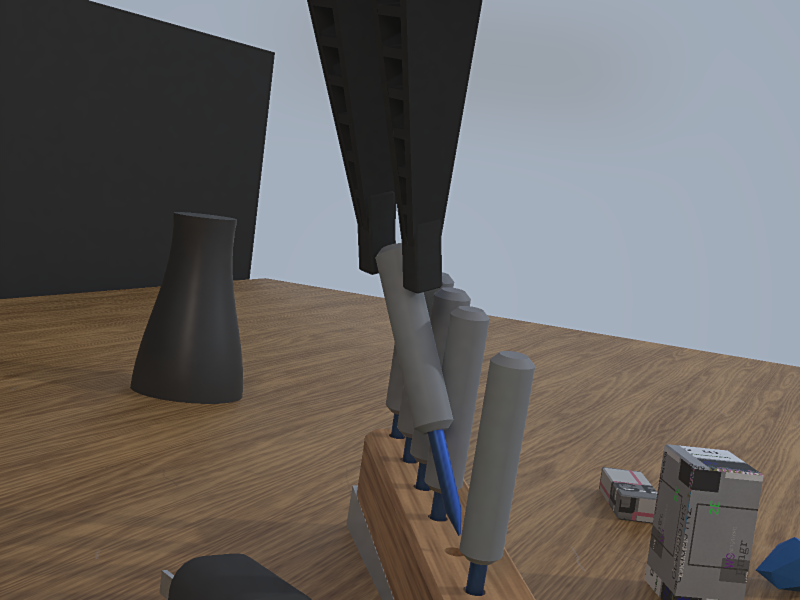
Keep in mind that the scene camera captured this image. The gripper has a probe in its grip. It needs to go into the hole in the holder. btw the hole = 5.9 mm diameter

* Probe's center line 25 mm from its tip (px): (438, 446)
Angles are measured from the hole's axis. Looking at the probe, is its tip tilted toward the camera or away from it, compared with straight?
toward
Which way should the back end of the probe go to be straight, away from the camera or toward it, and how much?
Toward the camera, 23 degrees.
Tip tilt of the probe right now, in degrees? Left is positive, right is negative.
-23°
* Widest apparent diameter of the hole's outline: 21 px
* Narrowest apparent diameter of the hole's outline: 8 px
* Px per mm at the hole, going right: 3.7
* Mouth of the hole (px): (454, 551)
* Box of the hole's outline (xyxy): [444, 547, 465, 556]
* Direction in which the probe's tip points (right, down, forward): [0.22, 0.95, -0.21]
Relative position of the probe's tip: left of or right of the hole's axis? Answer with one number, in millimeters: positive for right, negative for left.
0.5
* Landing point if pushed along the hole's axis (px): (456, 551)
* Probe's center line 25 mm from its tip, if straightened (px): (473, 449)
